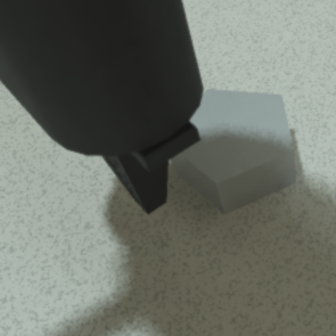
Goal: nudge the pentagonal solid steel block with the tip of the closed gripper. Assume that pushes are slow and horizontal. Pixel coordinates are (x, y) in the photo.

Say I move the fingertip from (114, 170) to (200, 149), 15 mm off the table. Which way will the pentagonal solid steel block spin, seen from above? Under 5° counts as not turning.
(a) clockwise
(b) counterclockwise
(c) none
c
